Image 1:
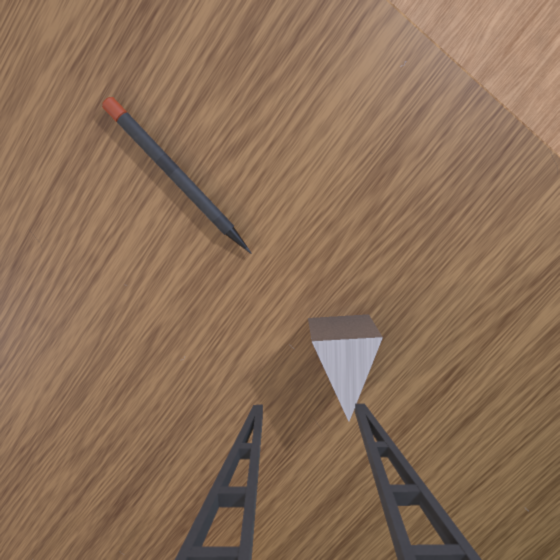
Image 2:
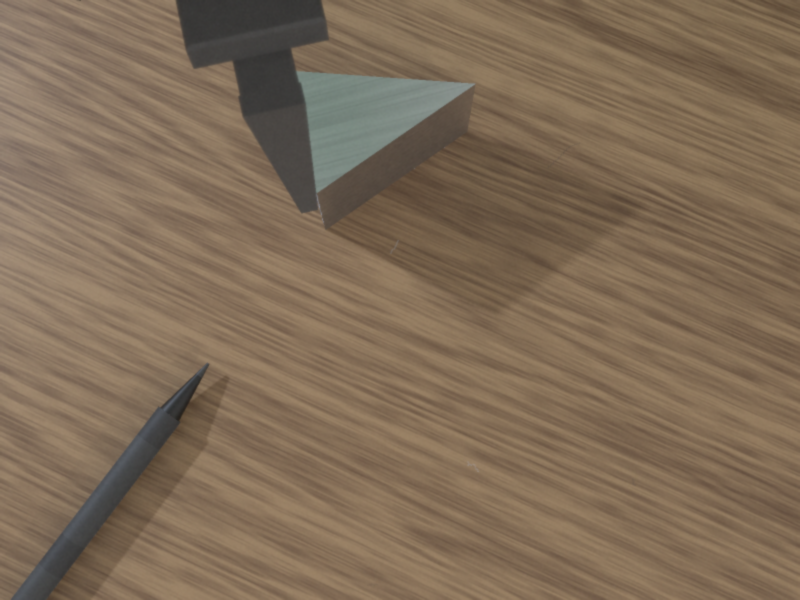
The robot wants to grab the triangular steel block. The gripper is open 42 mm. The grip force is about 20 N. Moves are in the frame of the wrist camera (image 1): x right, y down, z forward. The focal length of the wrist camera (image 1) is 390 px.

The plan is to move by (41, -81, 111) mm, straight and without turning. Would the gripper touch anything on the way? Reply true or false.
true

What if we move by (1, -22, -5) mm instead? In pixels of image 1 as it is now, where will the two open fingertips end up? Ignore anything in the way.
(265, 362) and (359, 360)

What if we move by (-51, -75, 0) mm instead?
(151, 245) and (242, 244)

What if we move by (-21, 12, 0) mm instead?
(217, 435) and (308, 433)

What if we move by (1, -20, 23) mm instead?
(267, 354) and (348, 353)

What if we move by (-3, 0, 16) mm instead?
(258, 398) and (342, 397)

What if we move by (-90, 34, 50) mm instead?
(113, 438) and (185, 437)

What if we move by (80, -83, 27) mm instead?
(416, 234) and (496, 233)
